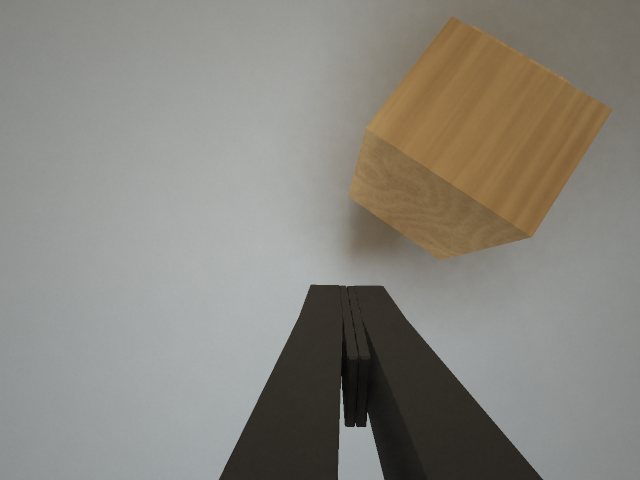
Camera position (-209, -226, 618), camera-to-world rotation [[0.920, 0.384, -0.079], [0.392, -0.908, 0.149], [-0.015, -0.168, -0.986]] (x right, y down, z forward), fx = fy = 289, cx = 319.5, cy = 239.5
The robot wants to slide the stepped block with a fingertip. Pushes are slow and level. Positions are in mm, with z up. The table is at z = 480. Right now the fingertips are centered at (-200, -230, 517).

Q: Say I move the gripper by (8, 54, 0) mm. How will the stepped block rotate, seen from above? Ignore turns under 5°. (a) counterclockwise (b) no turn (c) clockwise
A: b

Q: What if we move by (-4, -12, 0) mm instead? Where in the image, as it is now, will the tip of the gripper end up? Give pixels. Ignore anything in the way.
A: (322, 338)

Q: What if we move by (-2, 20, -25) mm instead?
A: (354, 261)
